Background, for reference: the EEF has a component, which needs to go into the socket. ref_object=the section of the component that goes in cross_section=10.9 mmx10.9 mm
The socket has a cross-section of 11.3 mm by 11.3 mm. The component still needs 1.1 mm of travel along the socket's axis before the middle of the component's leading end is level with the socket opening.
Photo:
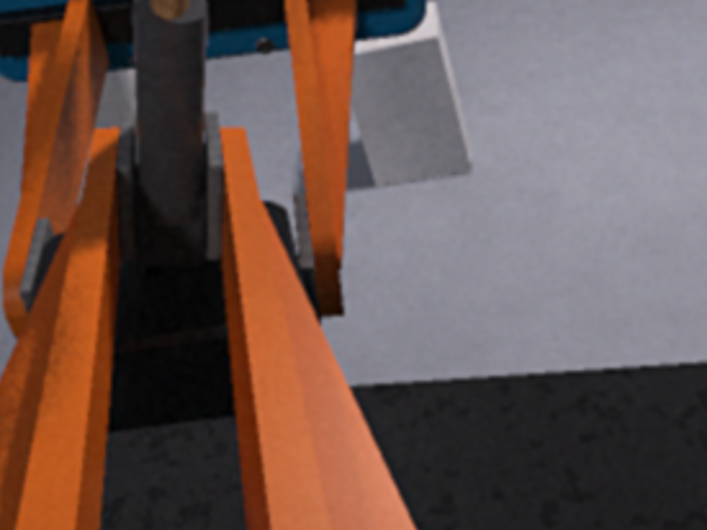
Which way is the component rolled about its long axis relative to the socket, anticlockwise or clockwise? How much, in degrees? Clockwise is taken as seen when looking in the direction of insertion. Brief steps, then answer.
Across its leading end, its midline runs from (137, 246) to (202, 246)
Matched to the socket, that would run from (137, 246) to (202, 246)
So it's rolled about 0°
Answer: 0°

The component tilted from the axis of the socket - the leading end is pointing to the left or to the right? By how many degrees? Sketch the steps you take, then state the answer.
Leading end at (170, 246)
30 mm back along its center line: (170, 76)
If it were straight, that would be at (132, 79)
The difference has a component of 37.7 px to the right
At about 6.89 px/mm, that's 37.7 / 6.89 = 5.5 mm
Its tail end leans asin(5.5 / 30) = 11° that way, so its leading end points to the left
Answer: 11° left

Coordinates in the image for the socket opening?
(171, 251)

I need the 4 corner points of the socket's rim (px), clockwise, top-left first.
(138, 236), (204, 225), (207, 268), (135, 279)

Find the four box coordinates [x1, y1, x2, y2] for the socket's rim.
[135, 225, 207, 279]

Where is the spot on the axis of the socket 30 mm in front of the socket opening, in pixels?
(133, 85)

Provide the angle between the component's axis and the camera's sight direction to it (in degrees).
54

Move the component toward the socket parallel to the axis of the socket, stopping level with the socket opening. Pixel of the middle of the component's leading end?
(171, 251)

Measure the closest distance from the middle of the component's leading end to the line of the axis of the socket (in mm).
0.1
